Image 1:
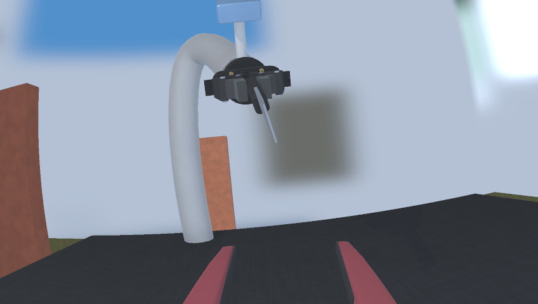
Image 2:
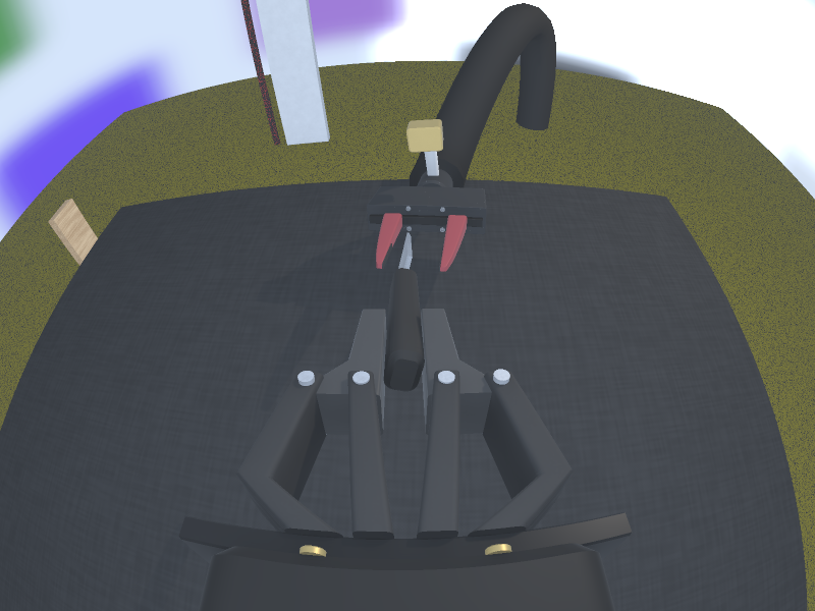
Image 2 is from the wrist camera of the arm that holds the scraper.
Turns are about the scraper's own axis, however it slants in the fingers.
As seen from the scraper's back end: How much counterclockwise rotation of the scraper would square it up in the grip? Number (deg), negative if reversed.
13

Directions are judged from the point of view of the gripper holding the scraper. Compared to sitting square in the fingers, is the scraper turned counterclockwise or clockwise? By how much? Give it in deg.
13° clockwise

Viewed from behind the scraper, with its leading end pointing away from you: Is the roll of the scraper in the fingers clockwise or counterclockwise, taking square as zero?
clockwise

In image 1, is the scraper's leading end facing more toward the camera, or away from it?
toward
